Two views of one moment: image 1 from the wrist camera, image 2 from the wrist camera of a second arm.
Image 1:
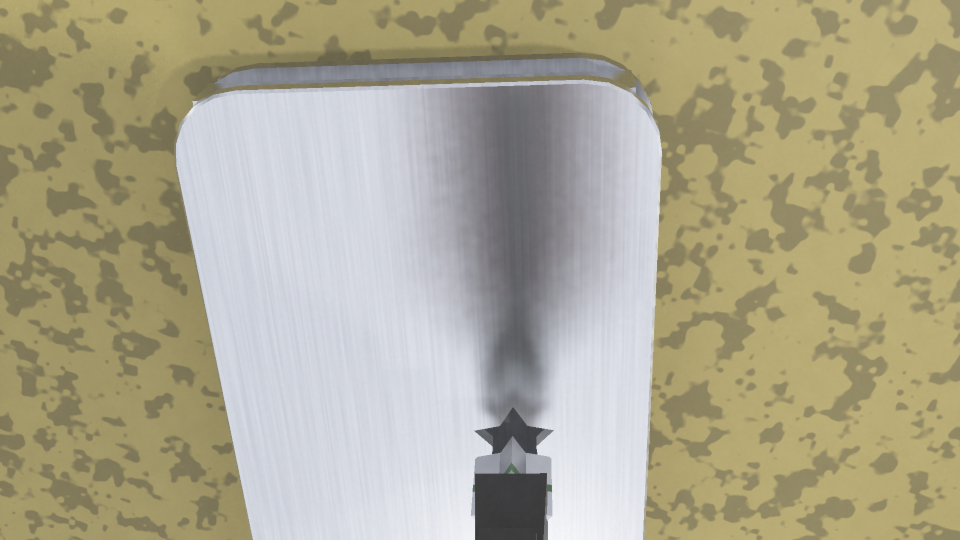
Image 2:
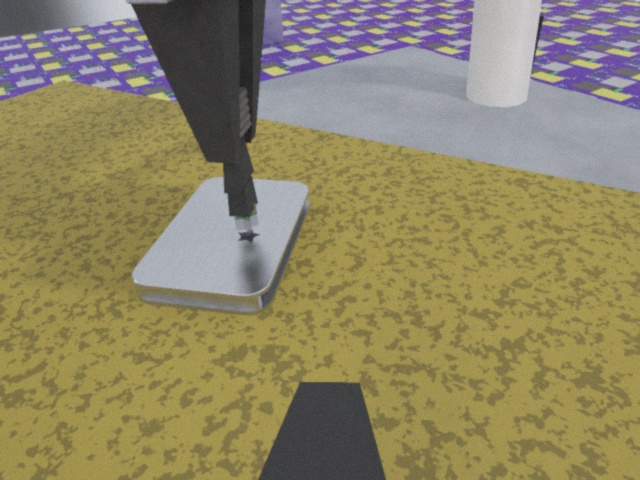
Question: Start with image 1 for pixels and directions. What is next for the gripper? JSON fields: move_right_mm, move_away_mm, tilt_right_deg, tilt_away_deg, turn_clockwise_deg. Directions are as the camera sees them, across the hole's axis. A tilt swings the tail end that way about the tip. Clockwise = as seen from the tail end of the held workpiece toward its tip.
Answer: {"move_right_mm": 0.0, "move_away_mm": 0.0, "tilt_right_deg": 0, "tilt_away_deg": 0, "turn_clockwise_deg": 0}
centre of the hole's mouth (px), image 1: (514, 440)
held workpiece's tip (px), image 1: (513, 465)
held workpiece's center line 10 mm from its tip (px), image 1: (512, 510)
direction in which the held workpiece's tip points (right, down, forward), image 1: [0.06, -0.47, 0.88]
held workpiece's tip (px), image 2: (246, 226)
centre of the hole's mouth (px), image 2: (248, 235)
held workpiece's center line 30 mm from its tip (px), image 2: (238, 173)
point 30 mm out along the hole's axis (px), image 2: (240, 184)
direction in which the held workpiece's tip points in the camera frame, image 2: [0.04, 0.81, 0.59]
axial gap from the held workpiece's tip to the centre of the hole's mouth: 6.1 mm
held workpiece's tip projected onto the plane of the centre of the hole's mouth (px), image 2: (248, 235)
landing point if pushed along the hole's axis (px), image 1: (514, 440)
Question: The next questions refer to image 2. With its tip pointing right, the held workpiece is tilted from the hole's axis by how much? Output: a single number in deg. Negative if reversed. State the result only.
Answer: 0.0
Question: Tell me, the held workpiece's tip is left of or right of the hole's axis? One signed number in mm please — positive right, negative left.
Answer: 0.0
